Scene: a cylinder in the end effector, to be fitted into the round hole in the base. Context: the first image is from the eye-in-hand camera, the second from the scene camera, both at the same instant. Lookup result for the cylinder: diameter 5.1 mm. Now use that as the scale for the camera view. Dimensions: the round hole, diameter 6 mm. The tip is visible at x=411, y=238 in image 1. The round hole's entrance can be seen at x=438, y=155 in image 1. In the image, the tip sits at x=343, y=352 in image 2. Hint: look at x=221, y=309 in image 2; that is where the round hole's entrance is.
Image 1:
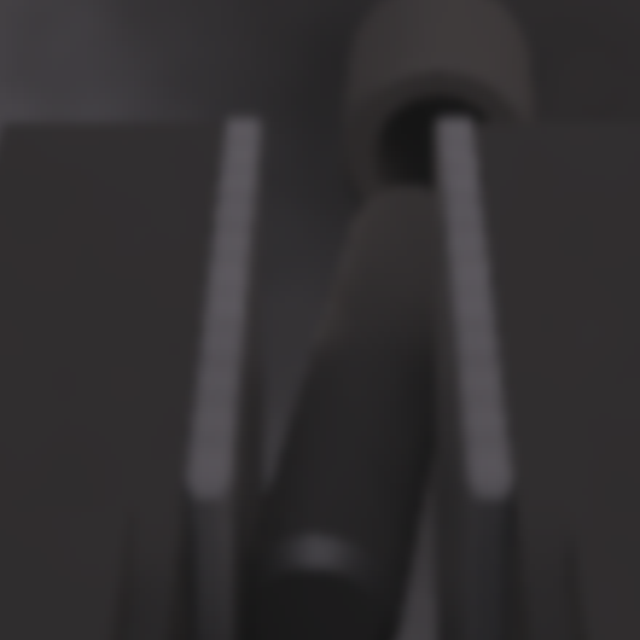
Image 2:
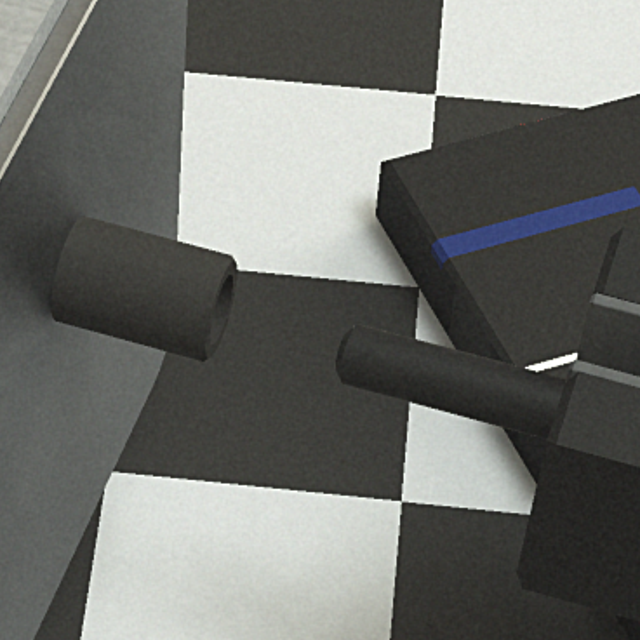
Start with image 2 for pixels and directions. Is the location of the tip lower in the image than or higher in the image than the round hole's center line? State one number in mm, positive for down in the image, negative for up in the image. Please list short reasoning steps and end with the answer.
Tip at x=343, y=352, round hole at x=221, y=309
Gap along the axis ≈ 10.9 mm
Pushed straight in, it lands at x=217, y=317
Its miss has a component of 9.2 px down in the image
Scale that way ≈ 12.11 px/mm
Offset = 9.2 / 12.11 = 0.8 mm
Answer: 0.8
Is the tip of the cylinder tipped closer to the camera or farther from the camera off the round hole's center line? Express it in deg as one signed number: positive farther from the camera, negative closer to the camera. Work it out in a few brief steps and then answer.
Tip at x=343, y=352
10 mm back along its center line: x=459, y=383
If it were straight, that would be at x=461, y=384
The difference has a component of 1.4 px closer to the camera
At about 1.46 px/mm, that's 1.4 / 1.46 = 1.0 mm
Its rear end leans asin(1.0 / 10) = 6° that way, so its tip points farther from the camera
Answer: 6
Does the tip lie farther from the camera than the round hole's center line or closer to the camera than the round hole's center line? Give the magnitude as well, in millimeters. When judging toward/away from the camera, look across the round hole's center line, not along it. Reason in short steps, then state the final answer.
Image 2: tip at x=343, y=352, round hole at x=221, y=309
Image 1: tip at x=411, y=238, round hole at x=438, y=155
Let g be the gap along the axis, d the offset away from image 2's camera, and s the offset downward in image 2
s ≈ 0.8 mm
In image 2 it looks 10.5 mm out along the axis: 0.98 g + 0.19 d = 10.5
In image 1 it looks -1.1 mm across the axis (right is positive): 0.67 d - 0.75 s = -1.1
Solving: g = 10.9 mm, d = -0.7 mm
Answer: 0.7 mm closer
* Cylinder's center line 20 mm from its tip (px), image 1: x=370, y=401
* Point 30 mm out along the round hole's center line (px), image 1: x=435, y=431
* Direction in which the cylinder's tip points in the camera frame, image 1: [0.09, -0.07, 0.99]
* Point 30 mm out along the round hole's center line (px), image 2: x=574, y=404
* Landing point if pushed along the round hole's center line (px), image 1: x=414, y=153
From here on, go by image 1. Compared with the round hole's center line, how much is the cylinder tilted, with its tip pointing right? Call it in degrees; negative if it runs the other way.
3
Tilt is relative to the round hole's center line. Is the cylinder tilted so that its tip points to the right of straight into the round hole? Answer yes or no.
yes
